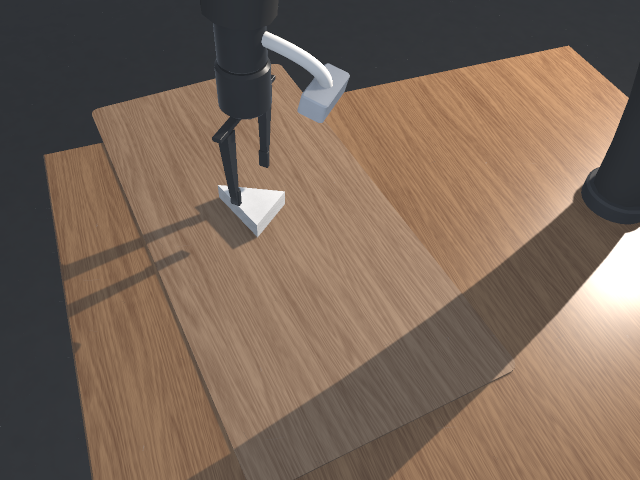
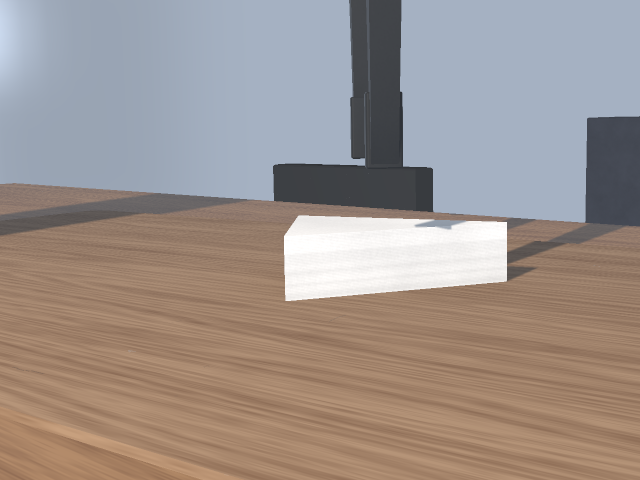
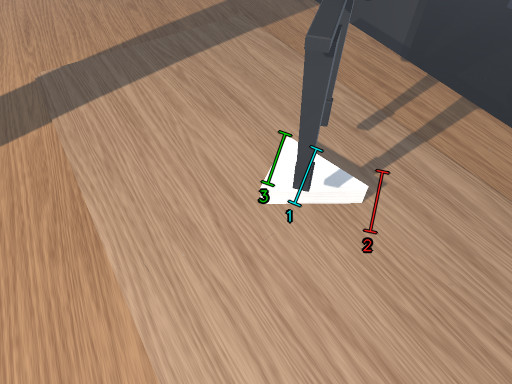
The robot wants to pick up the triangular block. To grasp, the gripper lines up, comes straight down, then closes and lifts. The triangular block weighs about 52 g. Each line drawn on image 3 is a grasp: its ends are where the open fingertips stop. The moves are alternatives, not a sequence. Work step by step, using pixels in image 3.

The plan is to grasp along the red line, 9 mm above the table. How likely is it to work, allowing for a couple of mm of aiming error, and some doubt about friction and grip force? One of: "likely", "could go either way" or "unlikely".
Open fingertips: [370, 231] and [382, 171]
Way in: clear.
Between the pads: nothing. They close 6 mm to the side of it.
Answer: unlikely

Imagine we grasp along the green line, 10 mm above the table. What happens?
Open fingertips: [267, 183] and [285, 133]
Way in: a finger hits the triangular block at [272, 180].
Answer: A finger hits the triangular block on the way in.
